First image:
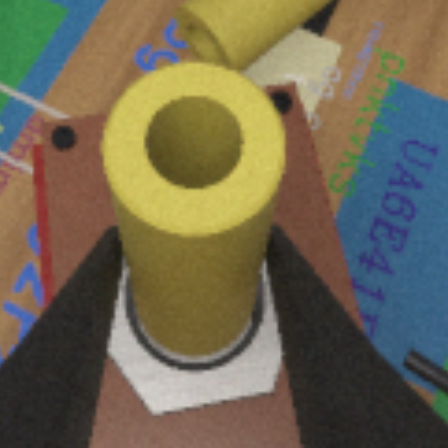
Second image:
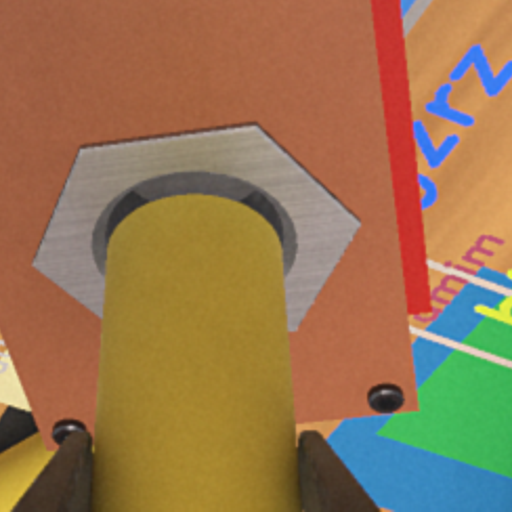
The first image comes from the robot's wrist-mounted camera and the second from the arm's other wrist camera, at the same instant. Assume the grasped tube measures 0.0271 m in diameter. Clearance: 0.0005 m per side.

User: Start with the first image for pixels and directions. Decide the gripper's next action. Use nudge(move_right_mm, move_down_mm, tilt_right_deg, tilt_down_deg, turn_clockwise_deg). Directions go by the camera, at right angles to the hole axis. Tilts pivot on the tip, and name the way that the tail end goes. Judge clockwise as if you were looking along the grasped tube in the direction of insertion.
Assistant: nudge(0.0, 0.0, 0, 0, 0)

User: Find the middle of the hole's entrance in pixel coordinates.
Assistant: (194, 293)

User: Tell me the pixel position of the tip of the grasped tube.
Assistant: (194, 291)

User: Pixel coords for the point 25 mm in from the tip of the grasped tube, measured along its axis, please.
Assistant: (194, 258)

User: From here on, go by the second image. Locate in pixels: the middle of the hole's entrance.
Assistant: (194, 247)

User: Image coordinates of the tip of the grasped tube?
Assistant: (194, 258)

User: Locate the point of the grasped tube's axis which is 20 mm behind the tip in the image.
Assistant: (194, 362)

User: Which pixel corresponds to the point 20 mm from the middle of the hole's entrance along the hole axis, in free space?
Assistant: (194, 349)

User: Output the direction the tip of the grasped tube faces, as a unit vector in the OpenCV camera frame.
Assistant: [0.00, -0.58, 0.81]

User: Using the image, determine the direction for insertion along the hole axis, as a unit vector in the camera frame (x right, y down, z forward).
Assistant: [0.00, -0.58, 0.81]

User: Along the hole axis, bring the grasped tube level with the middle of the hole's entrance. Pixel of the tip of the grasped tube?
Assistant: (194, 247)

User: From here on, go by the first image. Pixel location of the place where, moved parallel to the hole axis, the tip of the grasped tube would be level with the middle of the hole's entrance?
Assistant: (194, 293)
